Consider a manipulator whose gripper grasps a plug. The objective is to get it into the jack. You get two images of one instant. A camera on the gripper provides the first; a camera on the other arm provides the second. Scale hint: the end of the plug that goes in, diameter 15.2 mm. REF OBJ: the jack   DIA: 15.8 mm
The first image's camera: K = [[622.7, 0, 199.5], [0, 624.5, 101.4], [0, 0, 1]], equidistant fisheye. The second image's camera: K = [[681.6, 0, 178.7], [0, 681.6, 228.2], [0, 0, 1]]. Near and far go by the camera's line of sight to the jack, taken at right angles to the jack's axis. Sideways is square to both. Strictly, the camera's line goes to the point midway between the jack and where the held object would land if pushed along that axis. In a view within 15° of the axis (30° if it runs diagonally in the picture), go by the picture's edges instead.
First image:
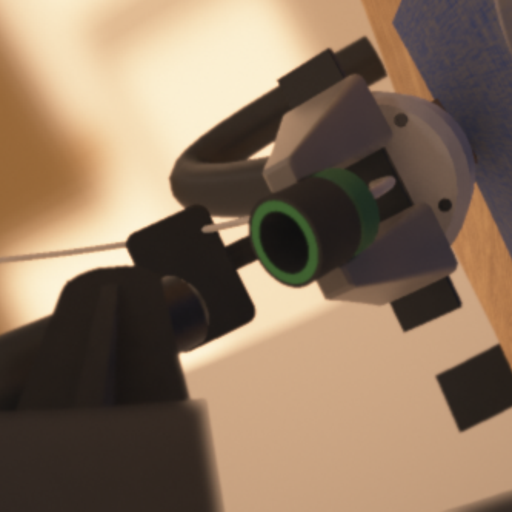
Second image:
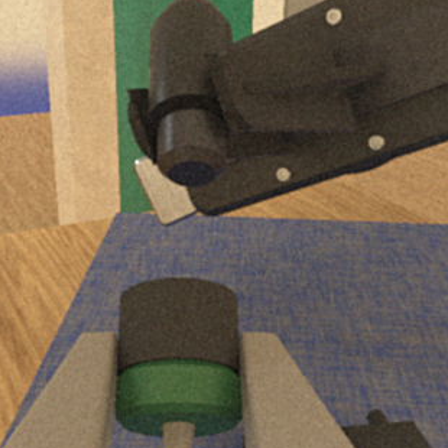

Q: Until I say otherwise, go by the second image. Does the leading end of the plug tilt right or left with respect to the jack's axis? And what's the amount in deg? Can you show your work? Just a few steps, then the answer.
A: Leading end at [191, 174]
30 mm back along its center line: [191, 68]
If it were straight, that would be at [190, 68]
The difference has a component of 0.6 px right
At about 4.21 px/mm, that's 0.6 / 4.21 = 0.1 mm
Its rear end leans asin(0.1 / 30) = 0° that way
Answer: 0°

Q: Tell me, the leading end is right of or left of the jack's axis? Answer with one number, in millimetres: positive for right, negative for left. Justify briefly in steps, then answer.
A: Leading end at [191, 174], jack at [178, 301]
Gap along the axis ≈ 29.5 mm
Pushed straight in, it lands at [193, 301]
Its miss has a component of 14.5 px right
Scale that way ≈ 5.1 px/mm
Offset = 14.5 / 5.1 = 2.8 mm
Answer: 2.8

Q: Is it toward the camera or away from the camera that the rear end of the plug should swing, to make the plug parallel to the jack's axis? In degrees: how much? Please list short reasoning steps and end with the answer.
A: Leading end at [191, 174]
30 mm back along its center line: [191, 68]
If it were straight, that would be at [190, 68]
The difference has a component of 0.1 px toward the camera
At about 2.88 px/mm, that's 0.1 / 2.88 = 0.0 mm
Its rear end leans asin(0.0 / 30) = 0° that way
Answer: 0°

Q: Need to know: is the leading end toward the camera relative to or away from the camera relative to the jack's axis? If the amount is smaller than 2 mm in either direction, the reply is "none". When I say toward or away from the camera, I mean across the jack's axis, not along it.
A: none

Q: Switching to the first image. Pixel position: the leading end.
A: [191, 305]

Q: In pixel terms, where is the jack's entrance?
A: [283, 242]

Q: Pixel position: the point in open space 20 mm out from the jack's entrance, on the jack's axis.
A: [219, 275]

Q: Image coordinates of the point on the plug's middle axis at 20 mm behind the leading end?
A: [109, 346]

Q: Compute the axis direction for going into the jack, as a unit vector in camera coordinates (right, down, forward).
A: [0.75, -0.21, 0.62]

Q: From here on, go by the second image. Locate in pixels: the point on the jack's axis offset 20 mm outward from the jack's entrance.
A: [178, 213]

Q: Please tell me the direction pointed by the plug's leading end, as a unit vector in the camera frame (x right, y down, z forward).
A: [0.00, 0.88, -0.48]

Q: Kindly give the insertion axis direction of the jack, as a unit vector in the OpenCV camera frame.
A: [0.00, 0.88, -0.48]

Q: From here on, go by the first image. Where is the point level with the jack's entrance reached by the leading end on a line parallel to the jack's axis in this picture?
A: [288, 254]
